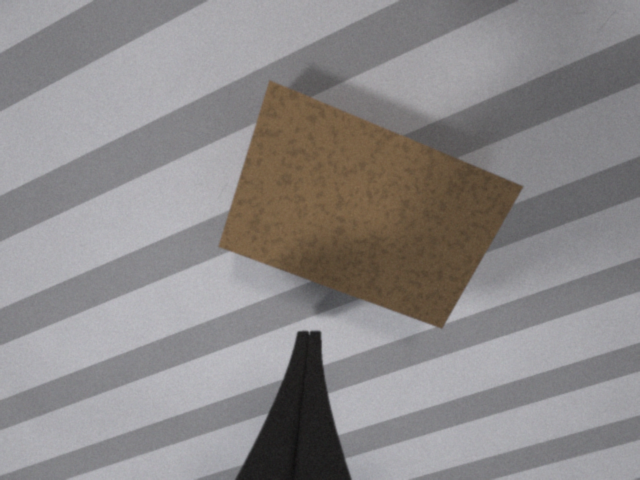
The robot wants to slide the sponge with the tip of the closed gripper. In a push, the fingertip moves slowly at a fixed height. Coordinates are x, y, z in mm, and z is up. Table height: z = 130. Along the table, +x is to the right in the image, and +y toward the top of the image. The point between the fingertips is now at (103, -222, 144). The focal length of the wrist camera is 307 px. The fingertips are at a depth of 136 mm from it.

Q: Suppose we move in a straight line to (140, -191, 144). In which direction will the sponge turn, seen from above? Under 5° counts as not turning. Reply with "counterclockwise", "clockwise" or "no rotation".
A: counterclockwise

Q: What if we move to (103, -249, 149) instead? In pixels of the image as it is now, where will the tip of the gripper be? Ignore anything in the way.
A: (309, 392)

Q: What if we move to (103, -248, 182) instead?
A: (304, 461)

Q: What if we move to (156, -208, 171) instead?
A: (460, 348)

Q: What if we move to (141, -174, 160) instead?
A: (414, 243)

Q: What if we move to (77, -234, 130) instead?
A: (258, 340)
